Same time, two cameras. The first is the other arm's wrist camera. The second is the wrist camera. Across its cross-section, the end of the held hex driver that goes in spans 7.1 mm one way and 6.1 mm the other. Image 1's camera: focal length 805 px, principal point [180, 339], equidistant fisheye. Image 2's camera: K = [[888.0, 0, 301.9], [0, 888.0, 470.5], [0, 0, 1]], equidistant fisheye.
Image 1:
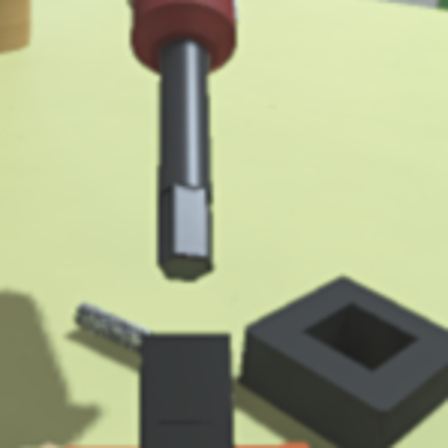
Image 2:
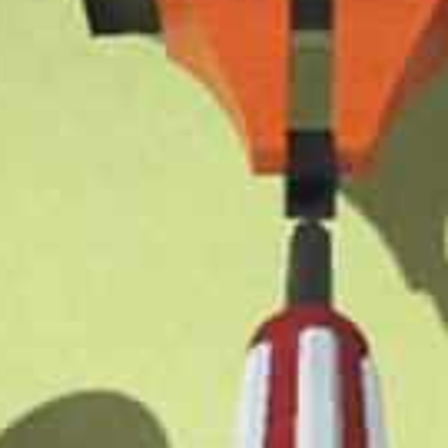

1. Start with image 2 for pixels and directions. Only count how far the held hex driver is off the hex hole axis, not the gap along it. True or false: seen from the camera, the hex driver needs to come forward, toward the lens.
True
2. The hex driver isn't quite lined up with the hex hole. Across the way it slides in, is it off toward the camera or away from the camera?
away
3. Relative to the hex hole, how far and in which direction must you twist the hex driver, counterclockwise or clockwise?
Twist it 17° counterclockwise.
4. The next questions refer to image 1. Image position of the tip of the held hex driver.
[185, 270]
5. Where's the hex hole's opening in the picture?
[185, 353]
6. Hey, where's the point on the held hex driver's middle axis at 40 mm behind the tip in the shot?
[183, 39]
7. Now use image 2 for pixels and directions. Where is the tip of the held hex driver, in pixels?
[310, 235]
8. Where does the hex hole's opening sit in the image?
[310, 192]
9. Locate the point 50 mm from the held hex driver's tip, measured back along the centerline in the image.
[308, 407]
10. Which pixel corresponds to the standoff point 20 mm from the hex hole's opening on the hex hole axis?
[310, 233]
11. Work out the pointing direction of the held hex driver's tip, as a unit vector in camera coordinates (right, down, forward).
[0.01, -0.63, 0.78]
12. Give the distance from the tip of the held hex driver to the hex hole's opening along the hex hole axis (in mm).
12 mm
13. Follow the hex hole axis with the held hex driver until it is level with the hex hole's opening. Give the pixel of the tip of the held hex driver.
[310, 210]
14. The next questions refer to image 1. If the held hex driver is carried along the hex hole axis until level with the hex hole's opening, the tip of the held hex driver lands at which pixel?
[186, 365]
